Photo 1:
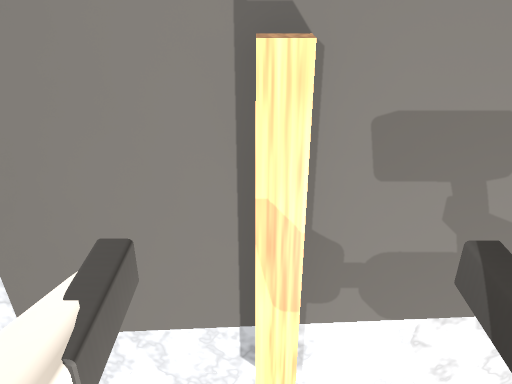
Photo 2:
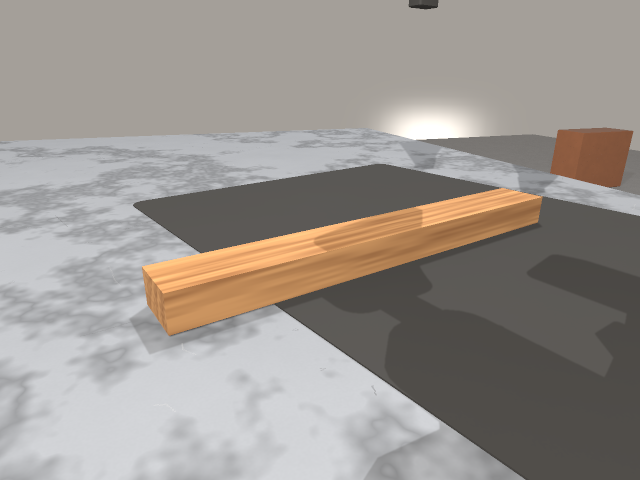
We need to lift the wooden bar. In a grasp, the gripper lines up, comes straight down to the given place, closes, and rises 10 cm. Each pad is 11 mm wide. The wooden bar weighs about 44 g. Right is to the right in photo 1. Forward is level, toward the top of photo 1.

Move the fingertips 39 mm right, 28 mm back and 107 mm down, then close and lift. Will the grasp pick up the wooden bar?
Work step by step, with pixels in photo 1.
Open fingertips: (276, 181) and (436, 181)
Their height above the table: 3 mm
Way in: a finger hits the wooden bar at (275, 202).
Answer: No.

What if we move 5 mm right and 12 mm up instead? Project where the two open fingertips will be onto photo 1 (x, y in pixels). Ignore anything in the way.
(143, 292) and (500, 294)

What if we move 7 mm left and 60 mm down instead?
(158, 166) and (373, 166)

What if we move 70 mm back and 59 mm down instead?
(190, 312) and (369, 313)

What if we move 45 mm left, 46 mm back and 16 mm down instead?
(30, 346) and (272, 347)

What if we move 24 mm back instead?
(147, 334) and (439, 336)

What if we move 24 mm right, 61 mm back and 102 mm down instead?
(245, 241) and (397, 242)

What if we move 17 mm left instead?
(68, 260) and (388, 262)
